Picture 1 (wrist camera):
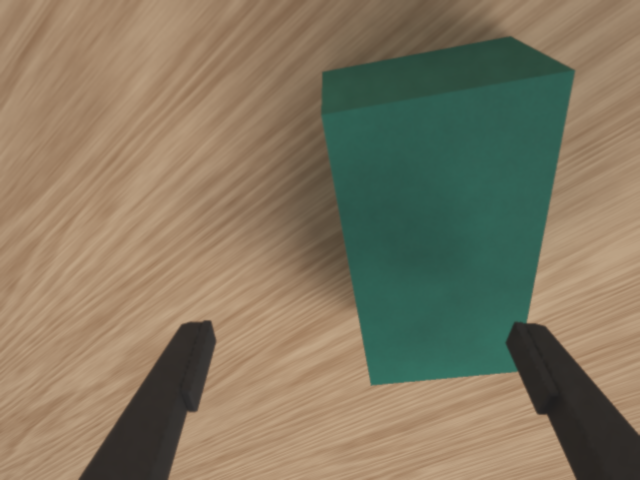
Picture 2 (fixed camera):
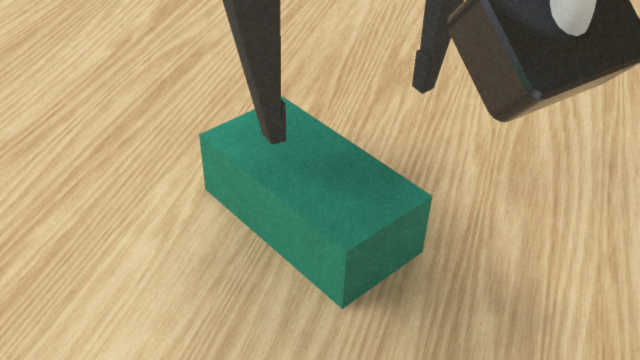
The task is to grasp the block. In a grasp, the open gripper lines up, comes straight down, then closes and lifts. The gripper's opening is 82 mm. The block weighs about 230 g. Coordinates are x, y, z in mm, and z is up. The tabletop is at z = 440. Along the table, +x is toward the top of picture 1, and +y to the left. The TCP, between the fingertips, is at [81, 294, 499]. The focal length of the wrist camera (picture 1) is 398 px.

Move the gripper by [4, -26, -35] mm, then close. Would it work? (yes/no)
yes

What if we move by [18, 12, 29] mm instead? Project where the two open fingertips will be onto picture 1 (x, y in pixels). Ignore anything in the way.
[103, 386] and [526, 389]

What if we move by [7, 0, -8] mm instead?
[216, 294] and [505, 295]

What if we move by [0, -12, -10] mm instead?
[262, 305] and [537, 306]
